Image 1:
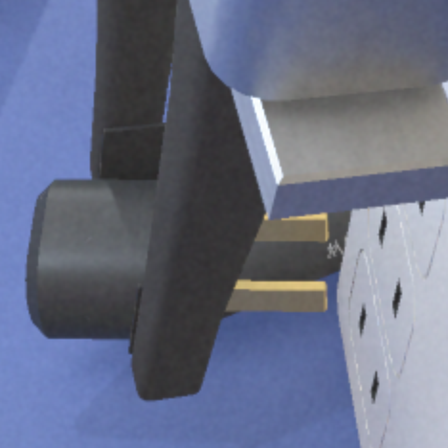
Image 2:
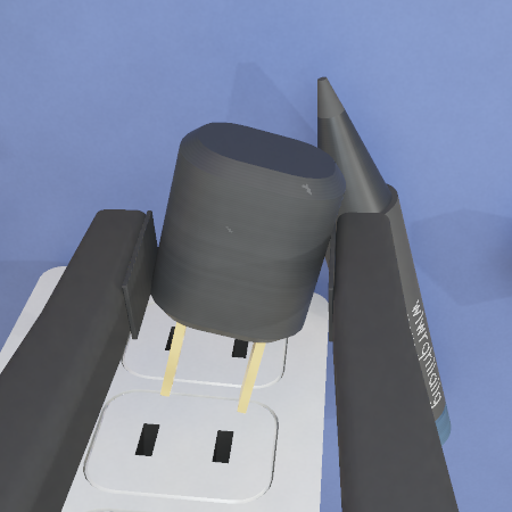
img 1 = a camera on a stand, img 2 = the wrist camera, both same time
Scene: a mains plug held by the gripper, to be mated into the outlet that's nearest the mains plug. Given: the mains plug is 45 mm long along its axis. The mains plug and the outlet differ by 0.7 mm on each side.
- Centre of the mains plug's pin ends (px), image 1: (327, 261)
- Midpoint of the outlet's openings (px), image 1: (389, 263)
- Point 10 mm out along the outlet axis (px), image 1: (324, 267)
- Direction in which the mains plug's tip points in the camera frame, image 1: [1.00, 0.01, -0.04]
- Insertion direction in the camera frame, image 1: [0.99, -0.05, 0.13]
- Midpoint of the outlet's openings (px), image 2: (185, 442)
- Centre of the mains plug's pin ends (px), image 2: (205, 394)
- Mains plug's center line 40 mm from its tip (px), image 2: (260, 178)
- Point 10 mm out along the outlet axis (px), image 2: (186, 398)
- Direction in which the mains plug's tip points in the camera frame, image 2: [-0.28, 0.85, 0.45]
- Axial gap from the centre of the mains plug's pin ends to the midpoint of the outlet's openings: 9.0 mm
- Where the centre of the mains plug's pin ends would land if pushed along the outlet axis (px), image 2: (203, 433)
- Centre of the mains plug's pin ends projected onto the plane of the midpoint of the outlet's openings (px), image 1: (384, 257)

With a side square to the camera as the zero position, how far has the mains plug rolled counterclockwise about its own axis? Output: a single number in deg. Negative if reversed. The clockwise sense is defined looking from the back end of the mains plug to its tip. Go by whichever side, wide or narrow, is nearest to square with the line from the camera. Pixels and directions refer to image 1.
+32

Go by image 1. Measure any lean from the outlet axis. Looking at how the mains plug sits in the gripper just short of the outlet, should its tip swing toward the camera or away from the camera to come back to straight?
Its tip should swing 10° away from the camera.

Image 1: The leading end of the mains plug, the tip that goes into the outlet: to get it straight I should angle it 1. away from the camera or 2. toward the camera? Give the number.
1

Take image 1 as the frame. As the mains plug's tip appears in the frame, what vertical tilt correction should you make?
Tip tilted up

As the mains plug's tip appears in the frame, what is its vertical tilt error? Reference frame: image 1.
Tip tilted down

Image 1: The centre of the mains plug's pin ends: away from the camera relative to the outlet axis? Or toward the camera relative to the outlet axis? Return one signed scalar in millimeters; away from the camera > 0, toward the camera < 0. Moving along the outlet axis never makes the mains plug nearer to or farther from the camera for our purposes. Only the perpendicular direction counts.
+3.6

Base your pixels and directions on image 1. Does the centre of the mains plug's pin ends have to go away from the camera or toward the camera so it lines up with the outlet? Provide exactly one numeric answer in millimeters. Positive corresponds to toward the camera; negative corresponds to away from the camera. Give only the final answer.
+3.6

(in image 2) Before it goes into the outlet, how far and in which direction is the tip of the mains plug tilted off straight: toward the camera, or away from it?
5° toward the camera

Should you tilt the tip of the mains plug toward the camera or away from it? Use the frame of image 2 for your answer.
away
